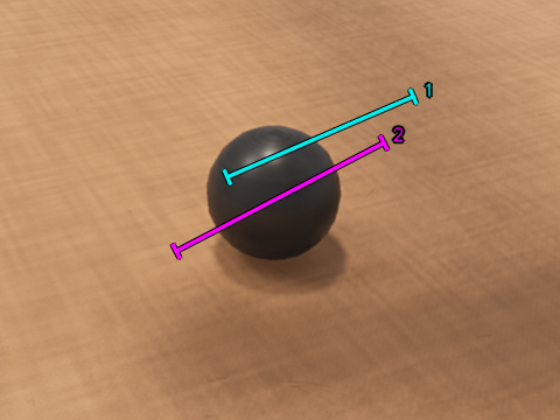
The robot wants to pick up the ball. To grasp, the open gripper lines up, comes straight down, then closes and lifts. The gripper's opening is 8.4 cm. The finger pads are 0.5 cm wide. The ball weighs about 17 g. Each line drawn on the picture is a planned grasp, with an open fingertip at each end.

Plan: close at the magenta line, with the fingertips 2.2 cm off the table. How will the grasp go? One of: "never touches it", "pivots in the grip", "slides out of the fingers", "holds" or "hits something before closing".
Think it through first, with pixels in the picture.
Open fingertips: (176, 251) and (383, 142)
Way in: clear.
The fingers overlap it by 1.5 cm from their tips.
Width at the pads: 3.5 cm
Once gripped, the pads press on it about 15° from head-on.
Weight: about 17 g
Center of mass: (273, 192), 0.7 cm horizontally from the middle of where it's gripped
The pads can hold that.
Answer: holds
